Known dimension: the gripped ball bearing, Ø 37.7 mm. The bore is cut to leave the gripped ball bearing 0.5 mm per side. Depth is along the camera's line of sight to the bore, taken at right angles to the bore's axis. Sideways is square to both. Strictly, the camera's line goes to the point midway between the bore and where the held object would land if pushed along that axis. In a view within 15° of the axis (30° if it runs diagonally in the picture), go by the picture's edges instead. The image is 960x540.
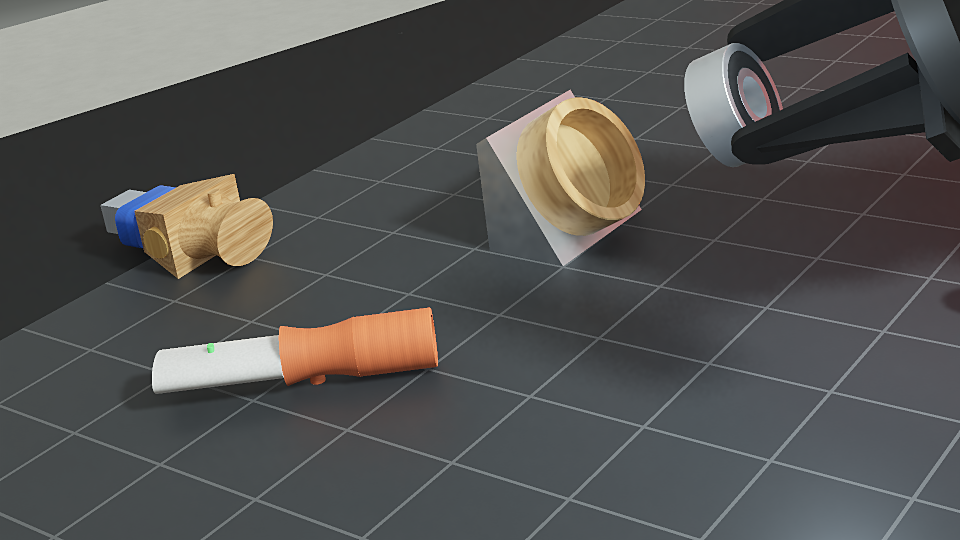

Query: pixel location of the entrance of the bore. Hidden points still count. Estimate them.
(597,157)
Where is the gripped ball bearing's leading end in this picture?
(716,113)
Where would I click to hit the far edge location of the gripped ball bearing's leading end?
(737,99)
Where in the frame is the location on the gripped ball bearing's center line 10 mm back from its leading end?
(743,102)
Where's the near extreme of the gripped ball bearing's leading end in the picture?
(694,126)
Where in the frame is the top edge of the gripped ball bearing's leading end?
(693,60)
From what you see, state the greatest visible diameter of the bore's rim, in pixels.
106
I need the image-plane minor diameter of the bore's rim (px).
69
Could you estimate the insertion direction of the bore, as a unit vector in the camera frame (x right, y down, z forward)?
[-0.61, 0.32, 0.73]
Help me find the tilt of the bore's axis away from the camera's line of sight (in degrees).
50
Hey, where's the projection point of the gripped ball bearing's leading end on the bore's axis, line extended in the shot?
(716,90)
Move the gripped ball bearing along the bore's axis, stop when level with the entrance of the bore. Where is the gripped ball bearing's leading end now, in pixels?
(596,179)
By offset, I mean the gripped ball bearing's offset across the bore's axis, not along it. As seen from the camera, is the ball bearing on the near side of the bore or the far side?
near
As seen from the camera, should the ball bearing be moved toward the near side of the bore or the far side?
far
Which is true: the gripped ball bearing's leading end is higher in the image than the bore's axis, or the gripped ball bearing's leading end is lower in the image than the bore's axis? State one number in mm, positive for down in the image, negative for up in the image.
+6.5
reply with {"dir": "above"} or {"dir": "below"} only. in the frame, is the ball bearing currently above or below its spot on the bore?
{"dir": "below"}
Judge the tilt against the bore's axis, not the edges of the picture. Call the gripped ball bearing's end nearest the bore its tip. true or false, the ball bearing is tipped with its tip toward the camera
true
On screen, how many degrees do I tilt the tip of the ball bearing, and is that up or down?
6°, down
